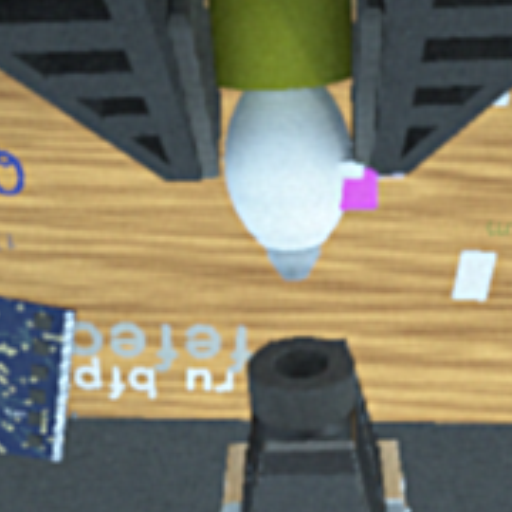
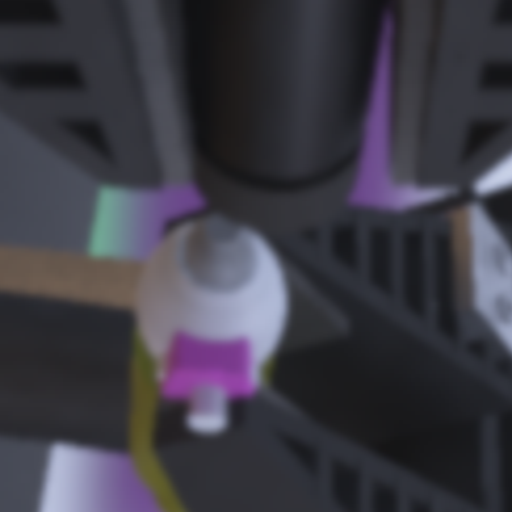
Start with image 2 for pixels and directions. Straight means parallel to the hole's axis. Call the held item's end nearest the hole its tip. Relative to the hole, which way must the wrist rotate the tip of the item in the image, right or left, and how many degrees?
Left, 5 degrees

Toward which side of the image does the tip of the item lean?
Right

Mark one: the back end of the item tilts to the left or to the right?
left

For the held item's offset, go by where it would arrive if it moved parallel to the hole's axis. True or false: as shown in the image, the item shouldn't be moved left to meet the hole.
True

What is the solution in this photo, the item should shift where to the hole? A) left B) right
B
